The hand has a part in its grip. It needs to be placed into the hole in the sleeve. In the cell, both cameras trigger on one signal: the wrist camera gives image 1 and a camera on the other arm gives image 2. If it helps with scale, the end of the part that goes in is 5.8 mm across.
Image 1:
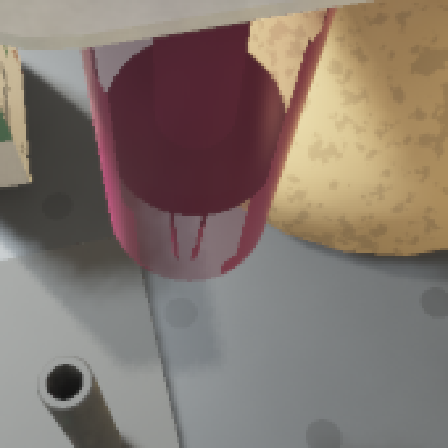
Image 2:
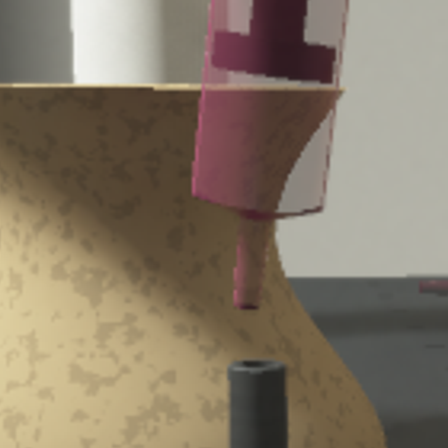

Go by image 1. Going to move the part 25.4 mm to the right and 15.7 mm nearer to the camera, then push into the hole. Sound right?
Not yet. That move goes the wrong way. Swing the part's tail end 7.8 degrees further from the camera, pivoting on its lower end. Move the part 25.4 mm to the left and 15.7 mm nearer to the camera. Then slide it straight in.
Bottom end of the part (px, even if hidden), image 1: (185, 249)
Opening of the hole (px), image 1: (64, 381)
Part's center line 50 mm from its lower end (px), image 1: (196, 101)
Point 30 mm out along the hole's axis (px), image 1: (26, 314)
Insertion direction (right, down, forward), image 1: [0.00, 0.47, 0.89]
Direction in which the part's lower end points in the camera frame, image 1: [-0.05, 0.35, 0.94]
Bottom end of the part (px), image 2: (246, 307)
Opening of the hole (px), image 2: (257, 363)
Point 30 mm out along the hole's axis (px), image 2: (254, 177)
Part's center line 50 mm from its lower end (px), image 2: (277, 24)
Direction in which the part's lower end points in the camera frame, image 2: [-0.14, 0.96, 0.24]
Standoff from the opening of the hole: 5.0 mm
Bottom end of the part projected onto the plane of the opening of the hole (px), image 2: (246, 334)
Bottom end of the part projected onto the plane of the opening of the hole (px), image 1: (186, 261)
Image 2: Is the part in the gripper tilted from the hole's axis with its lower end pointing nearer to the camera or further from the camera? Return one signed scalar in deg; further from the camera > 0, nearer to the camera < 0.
2.8
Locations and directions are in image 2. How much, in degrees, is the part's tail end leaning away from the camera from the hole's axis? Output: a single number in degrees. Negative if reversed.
-2.8
